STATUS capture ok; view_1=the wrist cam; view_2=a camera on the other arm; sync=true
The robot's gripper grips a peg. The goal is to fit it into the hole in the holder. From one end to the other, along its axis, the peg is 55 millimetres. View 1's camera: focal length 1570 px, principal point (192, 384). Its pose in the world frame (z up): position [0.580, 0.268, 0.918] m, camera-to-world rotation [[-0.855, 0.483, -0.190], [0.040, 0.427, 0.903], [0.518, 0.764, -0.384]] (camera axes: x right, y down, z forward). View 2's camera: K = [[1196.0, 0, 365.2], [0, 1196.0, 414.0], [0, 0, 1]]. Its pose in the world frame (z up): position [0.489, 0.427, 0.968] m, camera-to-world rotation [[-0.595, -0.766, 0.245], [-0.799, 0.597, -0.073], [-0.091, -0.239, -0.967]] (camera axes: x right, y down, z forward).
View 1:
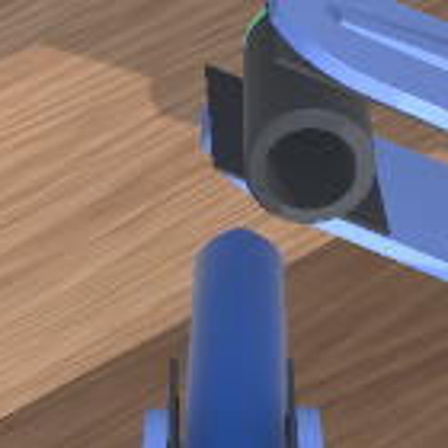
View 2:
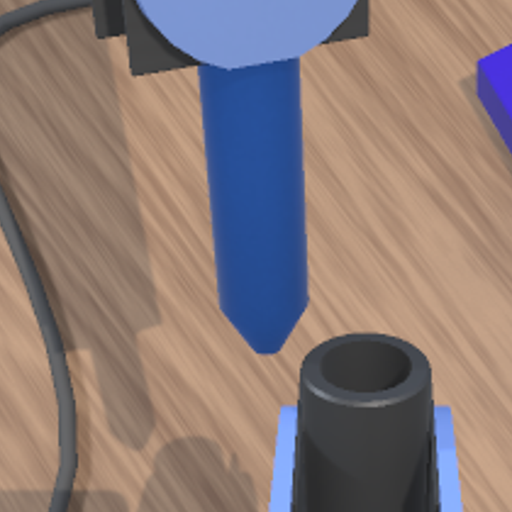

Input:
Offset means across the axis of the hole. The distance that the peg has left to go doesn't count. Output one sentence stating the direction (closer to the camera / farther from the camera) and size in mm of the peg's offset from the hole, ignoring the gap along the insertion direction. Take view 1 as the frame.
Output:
The peg is 8 mm farther from the camera.

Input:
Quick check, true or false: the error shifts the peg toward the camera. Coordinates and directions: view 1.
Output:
False

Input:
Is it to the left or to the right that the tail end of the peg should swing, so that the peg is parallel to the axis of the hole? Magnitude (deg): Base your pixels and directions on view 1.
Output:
right, 0.8 degrees
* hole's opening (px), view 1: (310, 169)
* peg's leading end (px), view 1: (240, 239)
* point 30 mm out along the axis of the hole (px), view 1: (321, 335)
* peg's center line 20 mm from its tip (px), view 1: (237, 347)
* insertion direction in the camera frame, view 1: [0.02, -0.63, 0.78]
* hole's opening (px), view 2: (365, 365)
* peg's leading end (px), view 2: (267, 346)
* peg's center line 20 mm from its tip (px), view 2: (256, 182)
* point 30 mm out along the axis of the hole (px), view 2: (365, 106)
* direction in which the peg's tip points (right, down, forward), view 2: [0.01, 0.81, 0.58]
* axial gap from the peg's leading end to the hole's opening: 1 mm
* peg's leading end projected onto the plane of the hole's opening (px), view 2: (267, 351)
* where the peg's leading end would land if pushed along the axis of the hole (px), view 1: (240, 236)
